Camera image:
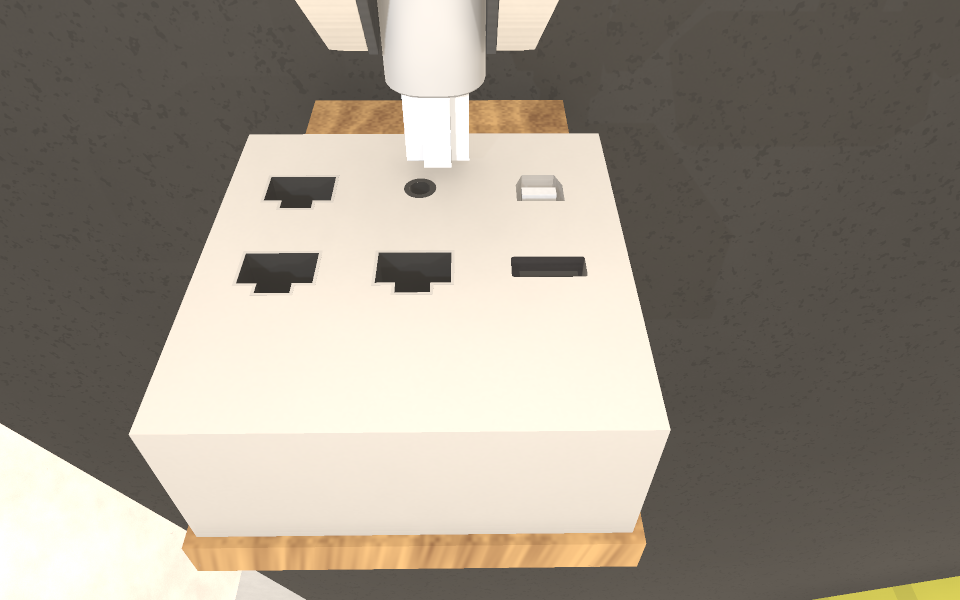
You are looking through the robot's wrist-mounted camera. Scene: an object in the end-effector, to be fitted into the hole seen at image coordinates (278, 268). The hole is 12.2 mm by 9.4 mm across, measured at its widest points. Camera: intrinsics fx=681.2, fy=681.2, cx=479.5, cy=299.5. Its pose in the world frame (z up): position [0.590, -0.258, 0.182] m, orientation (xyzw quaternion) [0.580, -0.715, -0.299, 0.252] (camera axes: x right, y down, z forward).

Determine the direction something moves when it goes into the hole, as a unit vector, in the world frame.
[-0.98, 0.21, 0.00]
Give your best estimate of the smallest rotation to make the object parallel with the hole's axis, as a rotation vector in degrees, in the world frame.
[0, 0, 0]
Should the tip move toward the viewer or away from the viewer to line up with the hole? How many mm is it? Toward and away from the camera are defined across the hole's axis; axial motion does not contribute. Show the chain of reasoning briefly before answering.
Tip at [438, 151], hole at [278, 268]
Gap along the axis ≈ 3.3 mm
Pushed straight in, it lands at [439, 165]
Its miss has a component of 80.7 px away from the viewer
Scale that way ≈ 3.5 px/mm
Offset = 80.7 / 3.5 = 23.1 mm
Final answer: 23.1 mm toward
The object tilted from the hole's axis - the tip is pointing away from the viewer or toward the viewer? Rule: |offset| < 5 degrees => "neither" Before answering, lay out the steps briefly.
If it were straight, the object would be seen about 56° from end-on
It's seen about 56° from end-on
Its back end leans 56 - 56 = 0°
Final answer: neither
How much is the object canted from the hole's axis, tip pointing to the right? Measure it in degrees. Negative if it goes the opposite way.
0
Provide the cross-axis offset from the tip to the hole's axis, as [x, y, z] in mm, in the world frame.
[5.2, 25.1, 28.5]
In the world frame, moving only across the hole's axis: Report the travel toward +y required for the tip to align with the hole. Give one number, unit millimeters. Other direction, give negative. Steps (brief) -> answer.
Move to the right ≈ -30.6 mm, along [-0.20, -0.96, -0.19]
Move away from the viewer ≈ -23.1 mm, along [0.04, 0.19, -0.98]
y: -30.6 × -0.96 + -23.1 × 0.19 = 25.0 mm
Final answer: +25.0
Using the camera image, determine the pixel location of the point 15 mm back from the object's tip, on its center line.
[435, 78]
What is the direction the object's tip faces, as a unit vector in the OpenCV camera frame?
[0.00, 0.69, 0.72]
